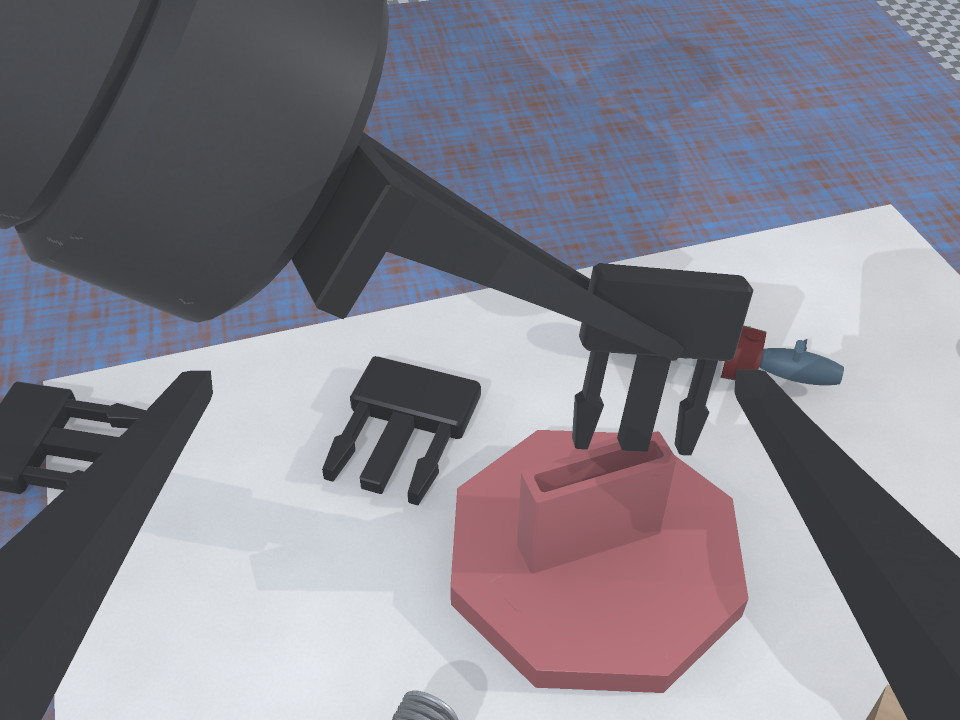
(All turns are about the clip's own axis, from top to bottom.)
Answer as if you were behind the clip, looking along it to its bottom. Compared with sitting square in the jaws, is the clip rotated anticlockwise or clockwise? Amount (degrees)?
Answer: Clockwise, 16°
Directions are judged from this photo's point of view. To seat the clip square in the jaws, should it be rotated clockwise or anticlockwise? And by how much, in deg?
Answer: Anticlockwise, 16°
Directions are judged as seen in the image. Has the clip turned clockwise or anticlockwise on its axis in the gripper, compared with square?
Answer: Clockwise
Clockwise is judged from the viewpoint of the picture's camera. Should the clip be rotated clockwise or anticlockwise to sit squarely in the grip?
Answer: Anticlockwise
